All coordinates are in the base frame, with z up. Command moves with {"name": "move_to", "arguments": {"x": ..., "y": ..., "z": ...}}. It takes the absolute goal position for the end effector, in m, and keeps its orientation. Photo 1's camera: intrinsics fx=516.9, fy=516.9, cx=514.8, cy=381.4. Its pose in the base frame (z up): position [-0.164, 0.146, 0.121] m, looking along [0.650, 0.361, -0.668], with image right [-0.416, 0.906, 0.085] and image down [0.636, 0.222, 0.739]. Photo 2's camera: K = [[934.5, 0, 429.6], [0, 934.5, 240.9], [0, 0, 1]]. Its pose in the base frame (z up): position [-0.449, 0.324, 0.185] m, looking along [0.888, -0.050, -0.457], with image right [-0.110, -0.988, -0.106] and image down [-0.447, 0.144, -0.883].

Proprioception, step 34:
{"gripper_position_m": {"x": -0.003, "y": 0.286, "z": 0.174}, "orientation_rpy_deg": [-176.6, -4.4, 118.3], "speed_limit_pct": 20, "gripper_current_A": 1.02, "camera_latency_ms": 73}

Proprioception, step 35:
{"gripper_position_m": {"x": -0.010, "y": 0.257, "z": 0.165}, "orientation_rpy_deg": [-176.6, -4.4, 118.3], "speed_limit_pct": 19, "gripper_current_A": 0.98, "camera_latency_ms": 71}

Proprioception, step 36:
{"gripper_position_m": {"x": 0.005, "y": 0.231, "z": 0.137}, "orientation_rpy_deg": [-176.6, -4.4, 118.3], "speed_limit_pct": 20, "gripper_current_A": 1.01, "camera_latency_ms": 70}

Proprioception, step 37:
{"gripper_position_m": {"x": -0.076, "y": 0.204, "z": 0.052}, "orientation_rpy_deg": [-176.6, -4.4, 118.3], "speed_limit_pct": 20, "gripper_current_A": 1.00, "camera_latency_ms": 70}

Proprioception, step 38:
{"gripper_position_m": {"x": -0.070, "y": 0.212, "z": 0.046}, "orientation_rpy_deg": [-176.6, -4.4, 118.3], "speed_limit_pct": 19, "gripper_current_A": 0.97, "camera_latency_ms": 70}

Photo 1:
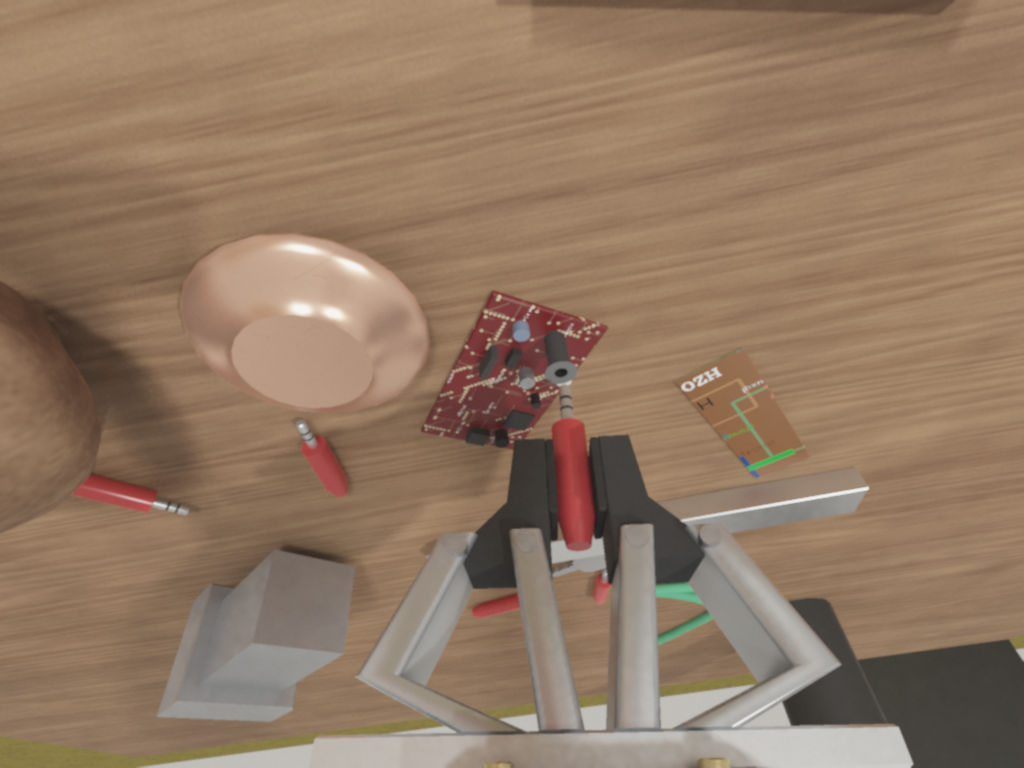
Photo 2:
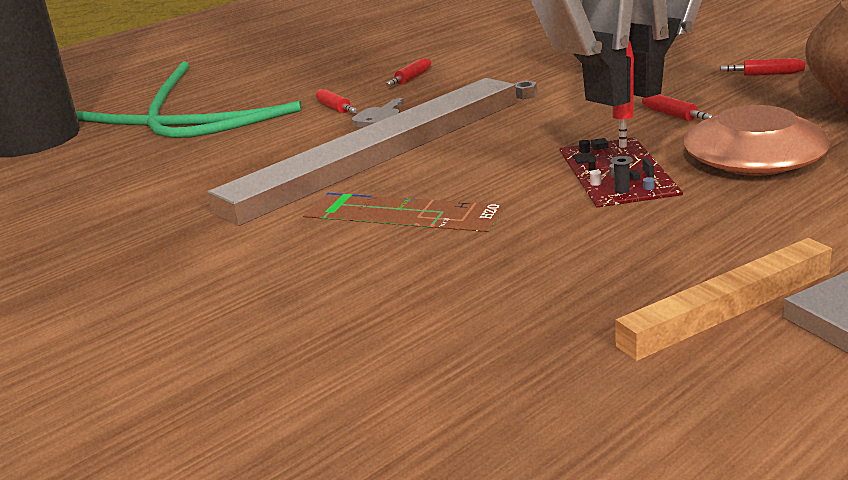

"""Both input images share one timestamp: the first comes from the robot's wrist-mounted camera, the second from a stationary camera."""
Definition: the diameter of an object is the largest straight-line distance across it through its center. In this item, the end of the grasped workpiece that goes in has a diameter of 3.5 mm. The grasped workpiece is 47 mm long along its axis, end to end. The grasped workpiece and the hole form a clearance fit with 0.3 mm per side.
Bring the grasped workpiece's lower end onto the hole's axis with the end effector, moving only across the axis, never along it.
{"name": "move_to", "arguments": {"x": -0.069, "y": 0.212, "z": 0.046}}
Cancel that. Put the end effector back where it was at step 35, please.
{"name": "move_to", "arguments": {"x": -0.010, "y": 0.257, "z": 0.165}}
